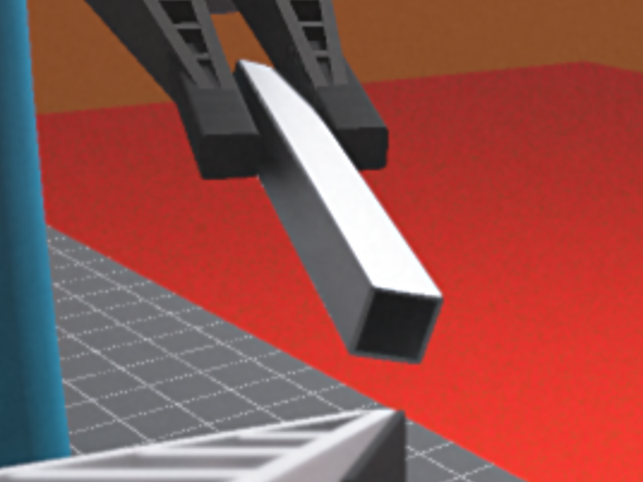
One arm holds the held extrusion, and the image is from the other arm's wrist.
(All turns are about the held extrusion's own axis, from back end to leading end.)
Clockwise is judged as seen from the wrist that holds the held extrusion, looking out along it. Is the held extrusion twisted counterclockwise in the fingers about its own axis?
Yes

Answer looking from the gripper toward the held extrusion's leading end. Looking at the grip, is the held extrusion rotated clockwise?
No

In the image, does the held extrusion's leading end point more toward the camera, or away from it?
Toward

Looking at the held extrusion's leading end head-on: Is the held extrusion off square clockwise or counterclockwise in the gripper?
Clockwise
